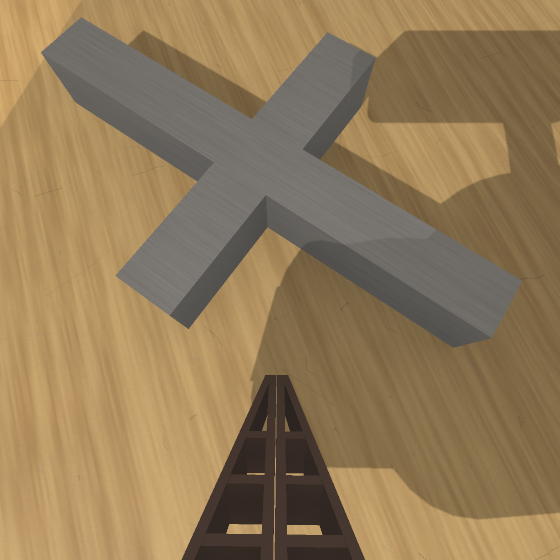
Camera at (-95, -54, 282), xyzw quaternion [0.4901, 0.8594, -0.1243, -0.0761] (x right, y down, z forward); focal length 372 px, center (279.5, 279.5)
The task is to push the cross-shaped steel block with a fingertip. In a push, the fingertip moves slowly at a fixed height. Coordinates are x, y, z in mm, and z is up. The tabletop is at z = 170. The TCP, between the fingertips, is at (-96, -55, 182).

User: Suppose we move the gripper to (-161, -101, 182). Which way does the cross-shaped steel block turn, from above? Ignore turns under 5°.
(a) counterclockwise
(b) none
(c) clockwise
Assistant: b
